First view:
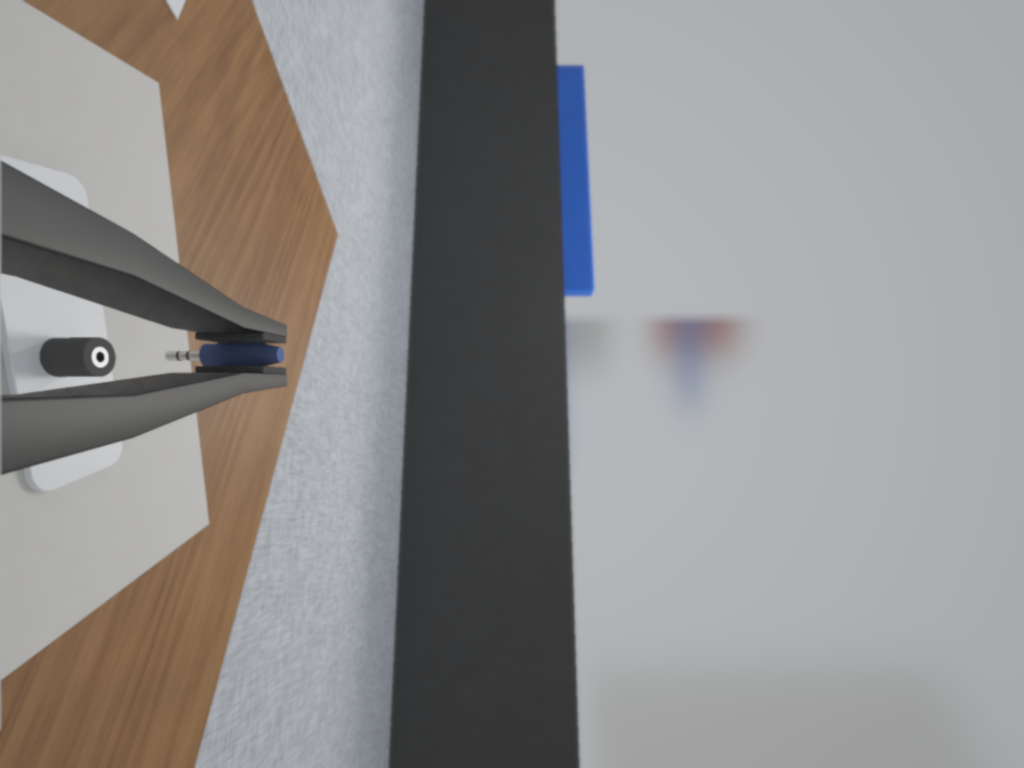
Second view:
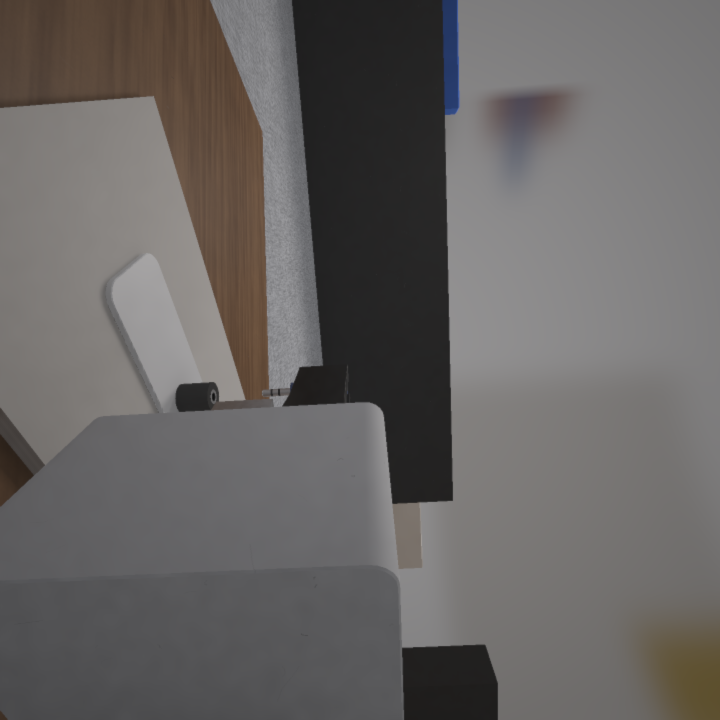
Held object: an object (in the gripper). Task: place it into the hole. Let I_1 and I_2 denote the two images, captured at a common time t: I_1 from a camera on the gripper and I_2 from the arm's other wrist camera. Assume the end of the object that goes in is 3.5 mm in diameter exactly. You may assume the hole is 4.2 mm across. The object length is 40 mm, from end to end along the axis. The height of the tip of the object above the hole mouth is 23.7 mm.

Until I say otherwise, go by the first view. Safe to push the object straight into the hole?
Yes. It's lined up and straight, so slide it straight in.
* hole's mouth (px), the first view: (100, 357)
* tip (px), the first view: (167, 355)
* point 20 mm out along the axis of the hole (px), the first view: (156, 356)
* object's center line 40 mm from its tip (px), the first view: (279, 354)
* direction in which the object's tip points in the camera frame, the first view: [-1.00, 0.01, 0.00]
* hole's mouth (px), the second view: (213, 396)
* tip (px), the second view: (262, 393)
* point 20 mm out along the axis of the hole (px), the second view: (255, 394)
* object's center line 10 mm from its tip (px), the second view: (283, 392)
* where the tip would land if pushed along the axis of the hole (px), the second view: (213, 396)
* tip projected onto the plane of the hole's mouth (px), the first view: (100, 356)
